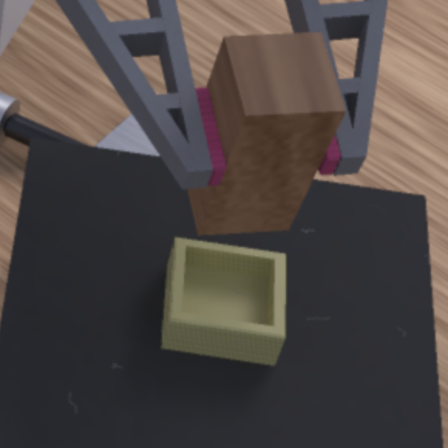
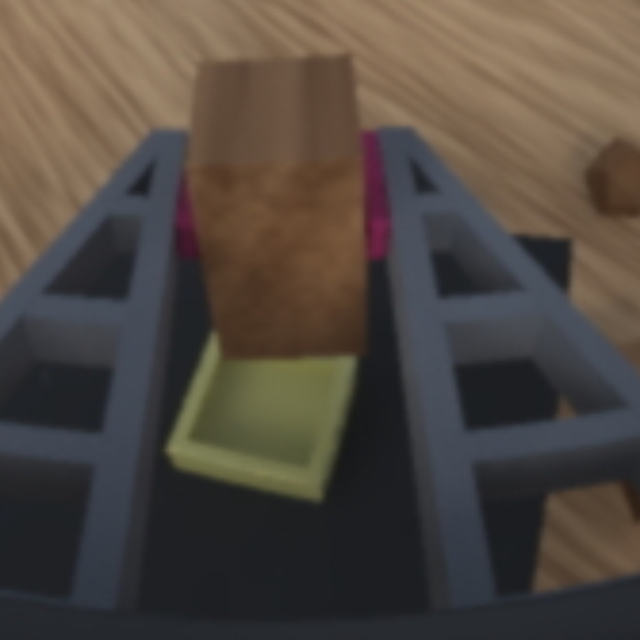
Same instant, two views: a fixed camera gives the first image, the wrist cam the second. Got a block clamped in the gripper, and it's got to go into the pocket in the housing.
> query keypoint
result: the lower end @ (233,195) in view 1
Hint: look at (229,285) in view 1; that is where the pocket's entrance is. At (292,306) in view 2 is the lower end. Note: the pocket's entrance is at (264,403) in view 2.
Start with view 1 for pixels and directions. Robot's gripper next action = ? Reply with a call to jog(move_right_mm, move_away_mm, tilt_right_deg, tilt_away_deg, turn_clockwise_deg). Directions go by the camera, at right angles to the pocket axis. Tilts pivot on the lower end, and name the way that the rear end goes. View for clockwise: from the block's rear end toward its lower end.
jog(4.1, 4.4, -4, 8, 16)

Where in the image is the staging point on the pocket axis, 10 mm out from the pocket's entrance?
(240,250)

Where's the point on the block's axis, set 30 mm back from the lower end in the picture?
(279,85)

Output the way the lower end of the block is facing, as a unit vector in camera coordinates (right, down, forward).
[-0.06, 0.50, 0.87]

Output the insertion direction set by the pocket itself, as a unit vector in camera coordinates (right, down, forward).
[-0.05, 0.62, 0.78]

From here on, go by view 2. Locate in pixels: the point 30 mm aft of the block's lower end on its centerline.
(276,129)

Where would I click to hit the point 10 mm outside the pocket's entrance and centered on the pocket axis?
(258,377)

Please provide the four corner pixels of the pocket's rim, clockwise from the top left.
(224,341), (338,364), (308,468), (186,440)

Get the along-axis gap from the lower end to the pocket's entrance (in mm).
27.3 mm

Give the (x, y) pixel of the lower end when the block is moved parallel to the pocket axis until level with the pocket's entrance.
(303,389)

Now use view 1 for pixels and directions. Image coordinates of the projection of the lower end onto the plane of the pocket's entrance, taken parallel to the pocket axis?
(203,295)

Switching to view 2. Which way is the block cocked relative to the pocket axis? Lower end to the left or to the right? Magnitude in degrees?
left, 2°
